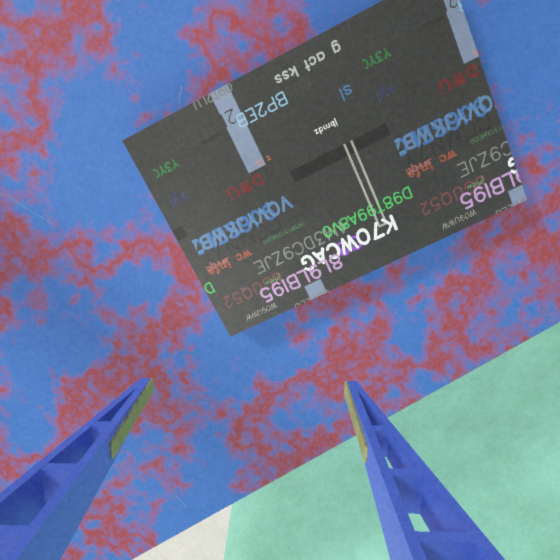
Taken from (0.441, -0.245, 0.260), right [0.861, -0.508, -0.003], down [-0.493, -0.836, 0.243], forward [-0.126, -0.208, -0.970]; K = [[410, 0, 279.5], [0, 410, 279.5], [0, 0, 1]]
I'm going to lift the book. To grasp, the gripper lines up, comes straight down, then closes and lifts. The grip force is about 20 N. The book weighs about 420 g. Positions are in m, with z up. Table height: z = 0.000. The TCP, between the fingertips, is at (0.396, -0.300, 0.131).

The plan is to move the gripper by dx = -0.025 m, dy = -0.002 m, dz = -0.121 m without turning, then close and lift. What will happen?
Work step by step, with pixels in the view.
Open fingertips: (180, 312) and (283, 314)
Their height above the table: 0.010 m
Way in: clear.
The fingers overlap it by 0.011 m from their tips.
They meet a corner or a slope.
That's too steep for friction to hold.
Answer: It slips out as the fingers close.

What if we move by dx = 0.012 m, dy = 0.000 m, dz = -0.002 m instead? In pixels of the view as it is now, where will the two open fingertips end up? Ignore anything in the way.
(183, 366) and (373, 369)
